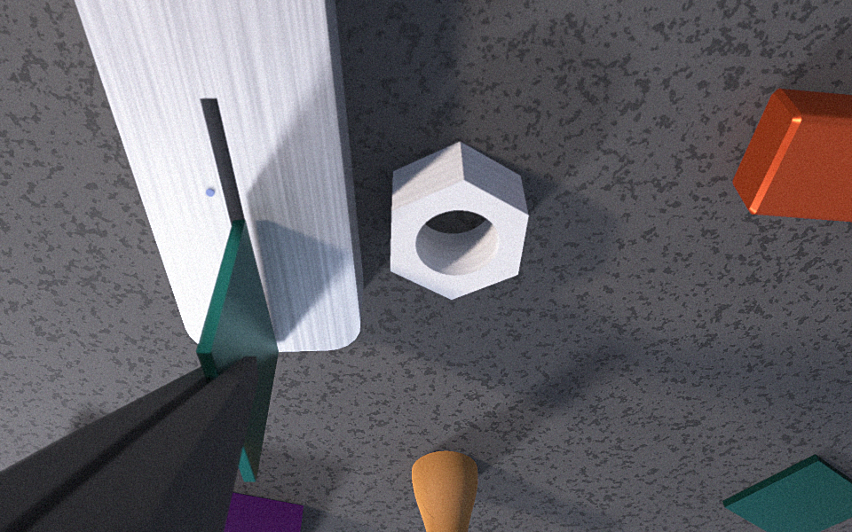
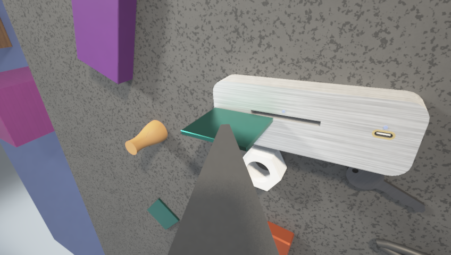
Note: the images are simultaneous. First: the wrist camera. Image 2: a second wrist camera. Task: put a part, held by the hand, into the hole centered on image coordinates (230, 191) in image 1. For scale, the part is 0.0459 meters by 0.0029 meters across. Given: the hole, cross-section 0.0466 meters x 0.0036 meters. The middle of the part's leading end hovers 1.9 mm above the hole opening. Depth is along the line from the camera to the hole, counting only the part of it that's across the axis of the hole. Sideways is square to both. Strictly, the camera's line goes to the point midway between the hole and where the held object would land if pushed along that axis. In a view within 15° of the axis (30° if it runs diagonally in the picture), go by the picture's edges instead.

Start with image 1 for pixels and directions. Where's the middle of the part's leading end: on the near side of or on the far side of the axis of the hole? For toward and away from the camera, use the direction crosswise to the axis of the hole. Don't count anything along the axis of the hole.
far side
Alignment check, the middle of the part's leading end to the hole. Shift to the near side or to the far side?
near side
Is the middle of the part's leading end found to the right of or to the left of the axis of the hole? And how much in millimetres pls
right, 12.1 mm
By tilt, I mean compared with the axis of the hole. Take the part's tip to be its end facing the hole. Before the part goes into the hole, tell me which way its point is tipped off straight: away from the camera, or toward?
Toward
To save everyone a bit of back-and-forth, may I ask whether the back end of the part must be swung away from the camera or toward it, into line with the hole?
Toward
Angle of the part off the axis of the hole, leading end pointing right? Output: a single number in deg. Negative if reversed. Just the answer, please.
-1
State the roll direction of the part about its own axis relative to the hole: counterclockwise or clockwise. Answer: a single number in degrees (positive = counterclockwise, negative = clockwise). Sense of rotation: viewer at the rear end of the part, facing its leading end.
0
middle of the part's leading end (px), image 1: (257, 290)
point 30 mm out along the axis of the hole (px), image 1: (202, 279)
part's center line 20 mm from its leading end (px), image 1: (244, 351)
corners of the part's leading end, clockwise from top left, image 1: (233, 219), (245, 218), (278, 350), (268, 351)
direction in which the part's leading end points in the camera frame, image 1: [-0.01, -0.68, 0.73]
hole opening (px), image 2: (283, 117)
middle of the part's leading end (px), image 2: (242, 113)
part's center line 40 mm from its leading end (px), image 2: (211, 140)
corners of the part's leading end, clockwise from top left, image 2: (215, 107), (273, 117), (273, 121), (215, 110)
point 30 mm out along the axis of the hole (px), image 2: (267, 139)
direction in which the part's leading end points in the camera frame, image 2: [0.51, -0.43, 0.75]
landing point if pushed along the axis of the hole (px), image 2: (243, 112)
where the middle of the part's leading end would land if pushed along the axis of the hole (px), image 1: (259, 285)
